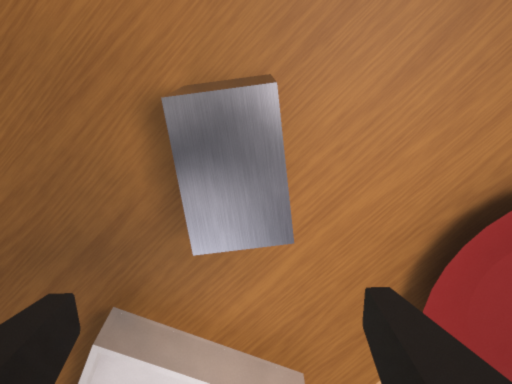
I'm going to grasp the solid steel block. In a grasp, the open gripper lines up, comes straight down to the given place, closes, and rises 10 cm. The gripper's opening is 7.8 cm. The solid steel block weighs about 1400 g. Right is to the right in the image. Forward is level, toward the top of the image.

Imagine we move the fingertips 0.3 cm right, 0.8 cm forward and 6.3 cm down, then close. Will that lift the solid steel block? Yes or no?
No

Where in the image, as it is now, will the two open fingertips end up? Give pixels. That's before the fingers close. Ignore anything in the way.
(143, 201) and (333, 197)

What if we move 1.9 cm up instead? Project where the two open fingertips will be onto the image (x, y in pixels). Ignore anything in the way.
(42, 363) and (385, 356)

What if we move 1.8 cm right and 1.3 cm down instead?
(155, 285) and (413, 280)

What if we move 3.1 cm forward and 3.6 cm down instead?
(109, 167) and (344, 163)

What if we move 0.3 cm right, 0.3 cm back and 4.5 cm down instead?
(135, 246) and (341, 242)

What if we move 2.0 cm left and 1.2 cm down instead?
(29, 286) and (288, 281)

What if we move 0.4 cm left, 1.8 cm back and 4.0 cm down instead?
(117, 286) and (323, 282)

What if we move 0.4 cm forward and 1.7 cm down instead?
(98, 267) and (350, 262)

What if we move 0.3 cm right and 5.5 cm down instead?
(140, 228) and (335, 224)
